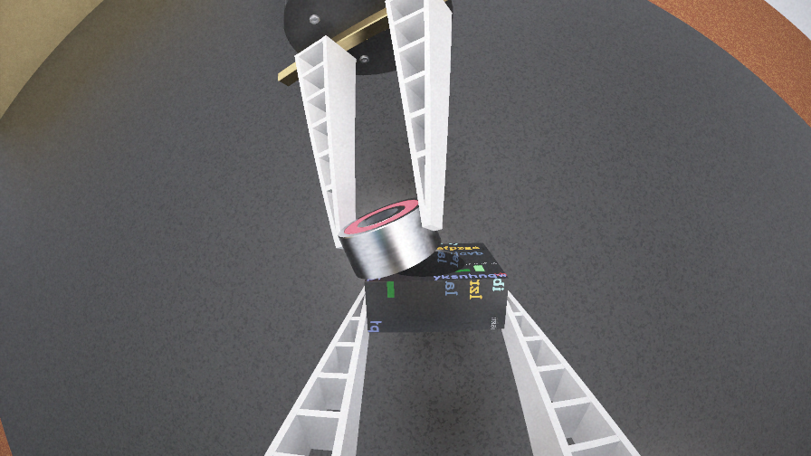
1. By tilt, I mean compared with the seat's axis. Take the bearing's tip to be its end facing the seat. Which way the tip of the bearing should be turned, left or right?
It should be turned to the left.

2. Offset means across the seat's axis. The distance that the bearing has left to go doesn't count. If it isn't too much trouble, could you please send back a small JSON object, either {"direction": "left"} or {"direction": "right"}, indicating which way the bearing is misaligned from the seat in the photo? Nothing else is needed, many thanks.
{"direction": "left"}

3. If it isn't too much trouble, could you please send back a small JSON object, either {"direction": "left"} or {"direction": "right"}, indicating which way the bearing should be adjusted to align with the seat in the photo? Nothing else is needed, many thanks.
{"direction": "right"}

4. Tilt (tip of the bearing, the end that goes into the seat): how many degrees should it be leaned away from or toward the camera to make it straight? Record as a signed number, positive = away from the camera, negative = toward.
-2°

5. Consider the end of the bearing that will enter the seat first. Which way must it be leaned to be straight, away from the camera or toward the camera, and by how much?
Toward the camera, 2°

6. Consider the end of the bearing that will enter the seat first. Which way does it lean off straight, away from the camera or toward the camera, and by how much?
Away from the camera, 2°

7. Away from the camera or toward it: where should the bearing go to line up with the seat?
Away from it

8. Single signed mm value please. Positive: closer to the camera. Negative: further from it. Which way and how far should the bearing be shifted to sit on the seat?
-15.6

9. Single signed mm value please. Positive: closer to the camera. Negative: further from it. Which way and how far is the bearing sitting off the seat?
15.6
